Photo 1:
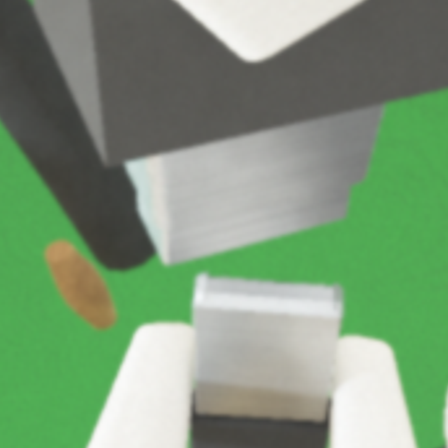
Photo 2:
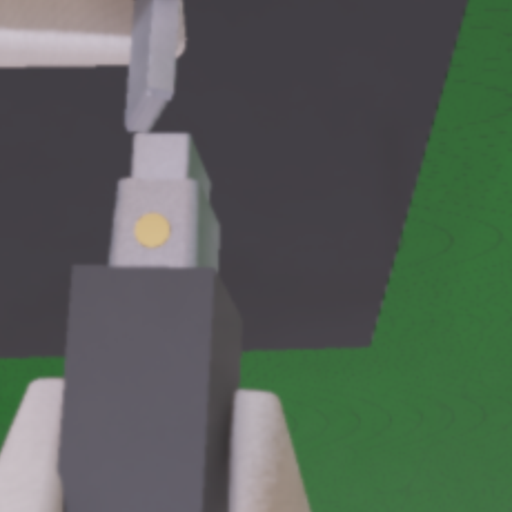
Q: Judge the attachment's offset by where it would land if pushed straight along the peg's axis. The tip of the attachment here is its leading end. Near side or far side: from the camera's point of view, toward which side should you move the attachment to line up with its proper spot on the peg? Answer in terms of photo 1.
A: Near side

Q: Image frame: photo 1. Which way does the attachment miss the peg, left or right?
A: left

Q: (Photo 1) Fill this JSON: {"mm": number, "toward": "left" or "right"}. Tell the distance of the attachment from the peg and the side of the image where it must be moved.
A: {"mm": 3.5, "toward": "right"}

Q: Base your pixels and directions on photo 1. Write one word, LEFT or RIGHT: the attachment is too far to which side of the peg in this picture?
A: LEFT

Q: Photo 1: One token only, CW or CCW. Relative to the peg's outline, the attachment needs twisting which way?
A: CW

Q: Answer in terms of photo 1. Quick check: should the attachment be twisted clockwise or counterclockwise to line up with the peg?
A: clockwise

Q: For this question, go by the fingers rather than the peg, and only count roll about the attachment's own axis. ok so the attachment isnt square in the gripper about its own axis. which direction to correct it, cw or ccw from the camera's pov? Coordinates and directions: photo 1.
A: cw

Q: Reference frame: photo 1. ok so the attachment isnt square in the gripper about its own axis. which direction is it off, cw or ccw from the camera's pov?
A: ccw
